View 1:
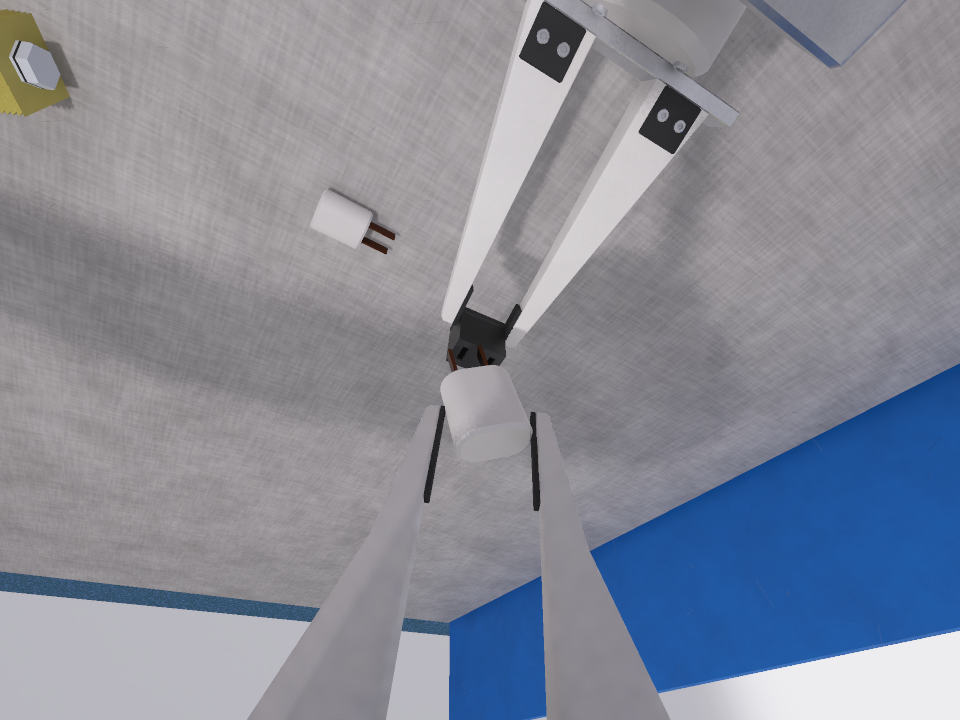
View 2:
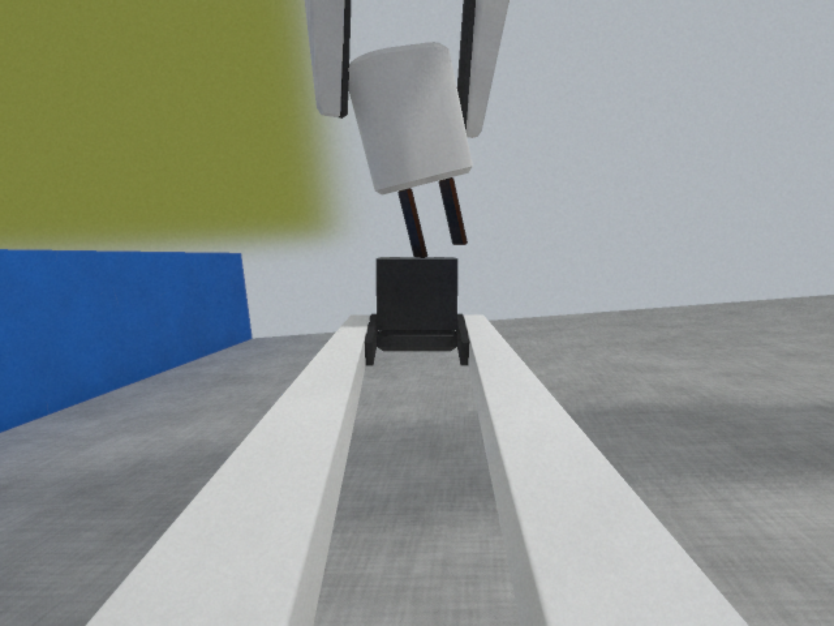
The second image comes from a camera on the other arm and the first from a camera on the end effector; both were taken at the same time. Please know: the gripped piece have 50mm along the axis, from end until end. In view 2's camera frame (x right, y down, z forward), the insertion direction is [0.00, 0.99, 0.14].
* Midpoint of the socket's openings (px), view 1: (475, 358)
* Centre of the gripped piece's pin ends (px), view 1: (464, 352)
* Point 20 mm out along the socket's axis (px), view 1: (474, 391)
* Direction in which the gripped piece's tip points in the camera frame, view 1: [-0.25, -0.64, 0.73]
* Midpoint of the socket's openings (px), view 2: (416, 257)
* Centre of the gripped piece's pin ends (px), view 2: (440, 251)
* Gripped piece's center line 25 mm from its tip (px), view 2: (419, 159)
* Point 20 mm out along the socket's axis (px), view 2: (416, 185)
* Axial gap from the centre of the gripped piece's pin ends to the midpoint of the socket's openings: 2 mm
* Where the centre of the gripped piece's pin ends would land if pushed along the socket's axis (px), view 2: (440, 258)
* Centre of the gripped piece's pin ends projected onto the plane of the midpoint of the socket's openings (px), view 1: (464, 349)
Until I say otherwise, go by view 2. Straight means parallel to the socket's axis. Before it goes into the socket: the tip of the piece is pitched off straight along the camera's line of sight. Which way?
Away from the lens
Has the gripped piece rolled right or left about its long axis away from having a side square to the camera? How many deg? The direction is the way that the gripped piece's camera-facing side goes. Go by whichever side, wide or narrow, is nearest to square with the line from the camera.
Right, 26°
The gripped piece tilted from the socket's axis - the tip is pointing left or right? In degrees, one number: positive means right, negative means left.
14
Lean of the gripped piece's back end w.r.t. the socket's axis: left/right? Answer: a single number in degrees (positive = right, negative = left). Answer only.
-14
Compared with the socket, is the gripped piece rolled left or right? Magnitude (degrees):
Right, 24°
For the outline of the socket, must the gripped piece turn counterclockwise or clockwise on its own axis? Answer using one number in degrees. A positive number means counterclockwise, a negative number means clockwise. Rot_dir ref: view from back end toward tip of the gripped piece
-24
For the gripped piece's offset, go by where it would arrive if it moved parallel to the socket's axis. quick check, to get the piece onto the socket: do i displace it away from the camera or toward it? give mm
away from the camera, 3 mm
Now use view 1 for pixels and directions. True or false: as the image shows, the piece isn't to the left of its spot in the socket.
False
